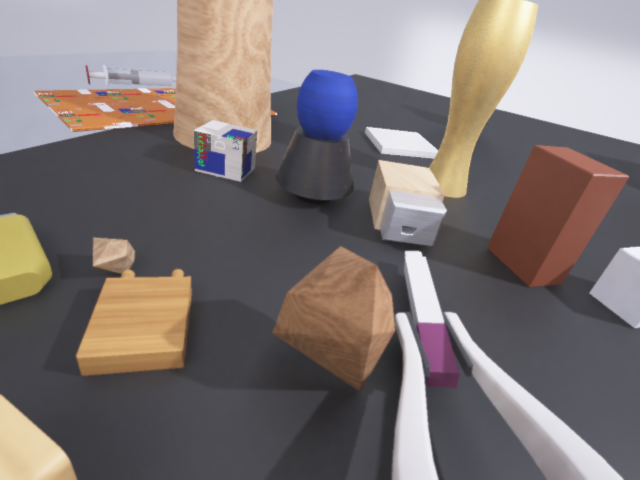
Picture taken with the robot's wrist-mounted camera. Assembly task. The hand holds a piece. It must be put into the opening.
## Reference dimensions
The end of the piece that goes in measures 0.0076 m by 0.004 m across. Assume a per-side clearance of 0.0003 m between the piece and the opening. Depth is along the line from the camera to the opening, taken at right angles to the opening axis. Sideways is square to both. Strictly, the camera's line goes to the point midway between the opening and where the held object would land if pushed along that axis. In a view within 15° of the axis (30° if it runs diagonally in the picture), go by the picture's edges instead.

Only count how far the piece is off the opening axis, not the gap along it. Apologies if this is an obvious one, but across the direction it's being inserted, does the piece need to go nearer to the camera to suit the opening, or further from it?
nearer

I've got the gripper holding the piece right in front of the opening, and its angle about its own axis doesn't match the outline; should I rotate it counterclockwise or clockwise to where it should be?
Rotate it 9.9° clockwise.

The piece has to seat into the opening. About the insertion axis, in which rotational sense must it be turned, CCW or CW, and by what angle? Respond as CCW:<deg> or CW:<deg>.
CW:9.9

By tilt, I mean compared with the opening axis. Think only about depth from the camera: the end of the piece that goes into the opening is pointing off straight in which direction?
Away from the camera

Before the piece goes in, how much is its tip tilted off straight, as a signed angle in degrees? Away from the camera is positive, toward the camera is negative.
+3.4°

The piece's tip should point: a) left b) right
a

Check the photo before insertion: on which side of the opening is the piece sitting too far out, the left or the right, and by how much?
The left, 1.8 mm

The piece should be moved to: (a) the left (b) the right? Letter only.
b
